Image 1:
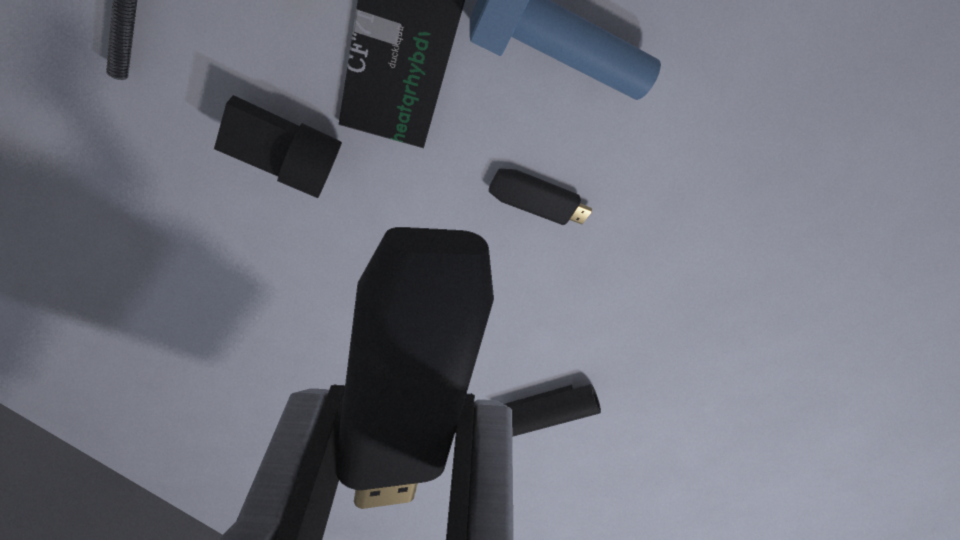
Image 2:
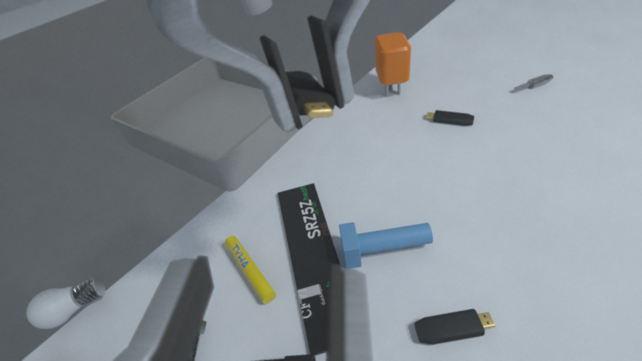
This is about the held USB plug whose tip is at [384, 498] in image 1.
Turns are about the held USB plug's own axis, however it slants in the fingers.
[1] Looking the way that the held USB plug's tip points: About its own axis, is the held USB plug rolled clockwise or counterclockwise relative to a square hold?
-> Counterclockwise

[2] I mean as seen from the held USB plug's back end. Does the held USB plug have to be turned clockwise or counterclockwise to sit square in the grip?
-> Clockwise
